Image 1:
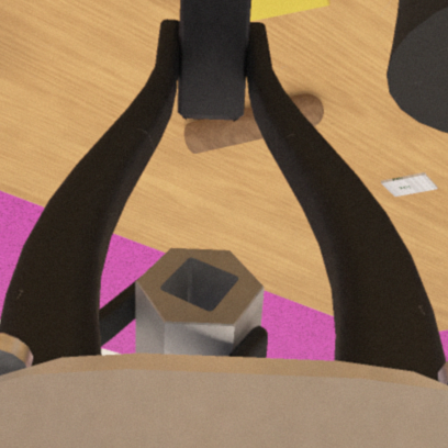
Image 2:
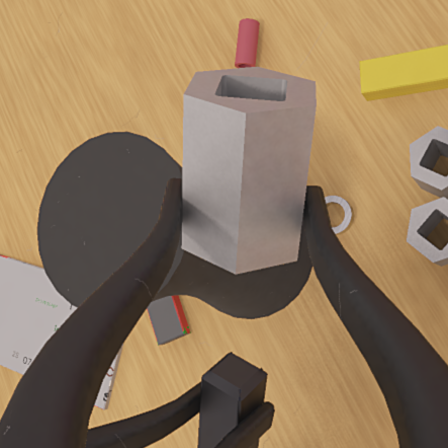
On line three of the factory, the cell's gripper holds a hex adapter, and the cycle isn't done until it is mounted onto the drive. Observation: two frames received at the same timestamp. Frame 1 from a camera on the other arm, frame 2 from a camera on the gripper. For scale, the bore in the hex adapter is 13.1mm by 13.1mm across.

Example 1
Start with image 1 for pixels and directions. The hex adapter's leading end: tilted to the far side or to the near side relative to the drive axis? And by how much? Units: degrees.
2° to the far side
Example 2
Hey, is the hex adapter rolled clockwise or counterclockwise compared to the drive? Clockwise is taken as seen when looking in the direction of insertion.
Counterclockwise
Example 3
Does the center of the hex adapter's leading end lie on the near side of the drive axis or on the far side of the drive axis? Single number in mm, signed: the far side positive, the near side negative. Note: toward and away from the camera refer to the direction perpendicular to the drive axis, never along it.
-3
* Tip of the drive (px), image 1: (209, 108)
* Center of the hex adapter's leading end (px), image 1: (200, 282)
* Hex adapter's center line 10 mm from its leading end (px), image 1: (198, 319)
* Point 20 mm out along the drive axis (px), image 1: (205, 194)
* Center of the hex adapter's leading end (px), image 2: (242, 237)
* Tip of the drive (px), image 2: (235, 369)
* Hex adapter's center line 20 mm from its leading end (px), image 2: (247, 154)
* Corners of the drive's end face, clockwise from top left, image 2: (206, 371), (231, 349), (264, 368), (240, 391)
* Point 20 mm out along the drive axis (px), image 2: (241, 306)
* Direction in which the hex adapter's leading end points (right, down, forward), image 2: [-0.04, 0.87, 0.49]
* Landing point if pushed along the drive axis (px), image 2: (229, 377)
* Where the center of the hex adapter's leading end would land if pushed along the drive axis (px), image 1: (207, 115)
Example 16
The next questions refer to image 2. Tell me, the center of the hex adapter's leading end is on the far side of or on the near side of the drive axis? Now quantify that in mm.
3 mm to the near side
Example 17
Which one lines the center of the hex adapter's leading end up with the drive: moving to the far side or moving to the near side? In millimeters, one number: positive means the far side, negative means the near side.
3
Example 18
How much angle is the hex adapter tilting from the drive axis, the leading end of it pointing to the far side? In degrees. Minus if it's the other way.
1
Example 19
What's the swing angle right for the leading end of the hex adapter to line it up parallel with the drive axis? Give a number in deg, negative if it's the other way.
-1
